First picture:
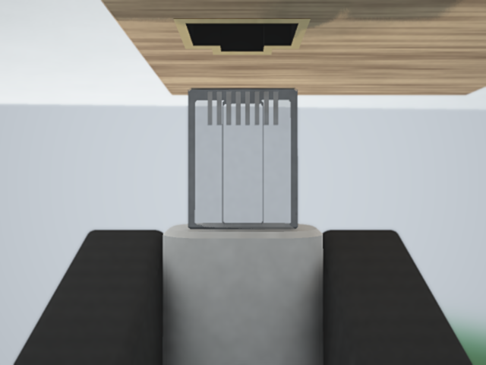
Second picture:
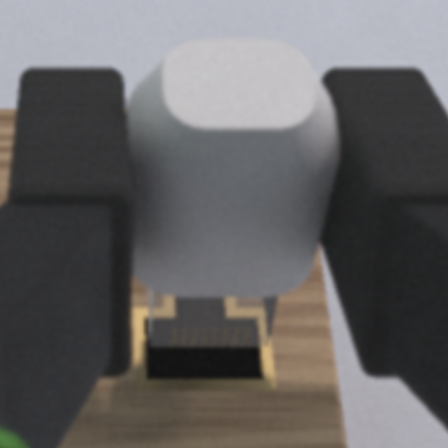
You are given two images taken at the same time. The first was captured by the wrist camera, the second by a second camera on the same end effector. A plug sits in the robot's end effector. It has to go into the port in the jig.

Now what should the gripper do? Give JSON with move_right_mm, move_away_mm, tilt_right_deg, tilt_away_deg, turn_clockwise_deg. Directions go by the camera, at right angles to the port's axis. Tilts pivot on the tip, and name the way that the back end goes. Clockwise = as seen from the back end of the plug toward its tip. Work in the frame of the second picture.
{"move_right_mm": 0.1, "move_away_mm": 0.1, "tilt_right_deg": 0, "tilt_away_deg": 0, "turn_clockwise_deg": 0}
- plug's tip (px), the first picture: [242, 94]
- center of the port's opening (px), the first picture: [242, 34]
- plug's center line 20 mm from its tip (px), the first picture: [242, 271]
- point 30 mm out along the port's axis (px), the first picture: [242, 299]
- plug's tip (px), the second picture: [206, 316]
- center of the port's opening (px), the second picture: [202, 347]
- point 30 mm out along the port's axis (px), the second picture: [225, 186]
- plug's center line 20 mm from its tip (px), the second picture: [221, 207]
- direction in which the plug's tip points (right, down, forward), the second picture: [0.00, 0.69, 0.72]
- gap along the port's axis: 6.8 mm
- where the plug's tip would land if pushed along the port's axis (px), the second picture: [202, 348]
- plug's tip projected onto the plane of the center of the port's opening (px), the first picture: [242, 34]
